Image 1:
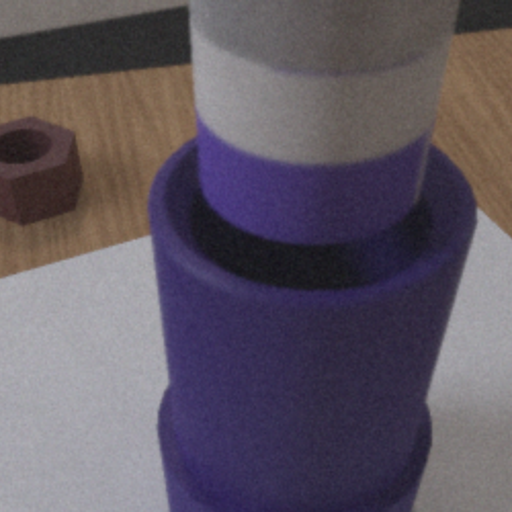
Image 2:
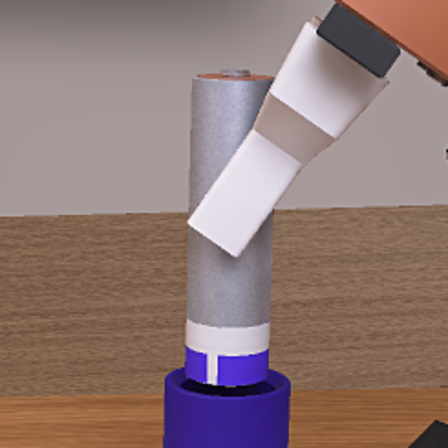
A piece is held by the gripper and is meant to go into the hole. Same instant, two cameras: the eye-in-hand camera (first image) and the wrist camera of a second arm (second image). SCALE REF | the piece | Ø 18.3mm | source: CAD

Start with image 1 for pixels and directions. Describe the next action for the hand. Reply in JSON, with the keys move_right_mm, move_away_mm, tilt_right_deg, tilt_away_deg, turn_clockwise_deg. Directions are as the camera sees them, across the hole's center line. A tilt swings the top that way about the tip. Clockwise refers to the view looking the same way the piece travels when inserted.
{"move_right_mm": 0.2, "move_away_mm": -0.3, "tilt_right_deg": 0, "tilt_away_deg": 0, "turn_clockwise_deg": 0}
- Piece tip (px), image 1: (310, 179)
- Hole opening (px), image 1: (311, 192)
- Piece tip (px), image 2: (226, 374)
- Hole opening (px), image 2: (227, 379)
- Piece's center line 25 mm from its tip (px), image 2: (229, 263)
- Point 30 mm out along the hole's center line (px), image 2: (231, 245)
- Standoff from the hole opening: 1.1 mm
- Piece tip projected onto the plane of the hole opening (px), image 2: (226, 379)
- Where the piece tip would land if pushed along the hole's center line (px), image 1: (309, 191)
